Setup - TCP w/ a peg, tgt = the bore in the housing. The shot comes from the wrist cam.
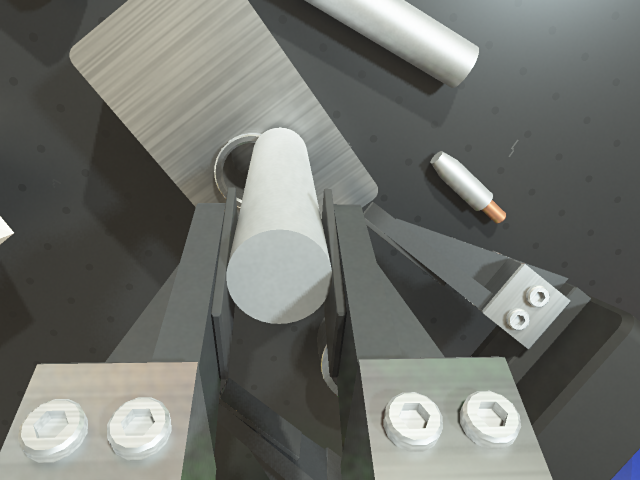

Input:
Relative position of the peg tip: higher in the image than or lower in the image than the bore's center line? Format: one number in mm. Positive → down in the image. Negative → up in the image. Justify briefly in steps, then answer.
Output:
Tip at [280, 155], bore at [253, 173]
Gap along the axis ≈ 0.6 mm
Pushed straight in, it lands at [280, 154]
Its miss has a component of 18.6 px up in the image
Scale that way ≈ 3.43 px/mm
Offset = 18.6 / 3.43 = 5.4 mm
=> -5.4

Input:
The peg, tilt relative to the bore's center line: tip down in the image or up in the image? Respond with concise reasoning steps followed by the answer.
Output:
Tip at [280, 155]
50 mm back along its center line: [279, 214]
If it were straight, that would be at [284, 200]
The difference has a component of 14.2 px down in the image
At about 4.9 px/mm, that's 14.2 / 4.9 = 2.9 mm
Its rear end leans asin(2.9 / 50) = 3° that way, so its tip points up in the image
=> up

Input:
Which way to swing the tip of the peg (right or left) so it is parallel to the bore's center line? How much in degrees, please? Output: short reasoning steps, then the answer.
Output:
Tip at [280, 155]
50 mm back along its center line: [279, 214]
If it were straight, that would be at [284, 200]
The difference has a component of 4.8 px left
At about 5.09 px/mm, that's 4.8 / 5.09 = 0.9 mm
Its rear end leans asin(0.9 / 50) = 1° that way, so its tip points right
=> left, 1°

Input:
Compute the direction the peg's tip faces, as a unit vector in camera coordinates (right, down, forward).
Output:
[-0.07, -0.39, 0.92]

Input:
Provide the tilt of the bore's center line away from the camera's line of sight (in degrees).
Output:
12°
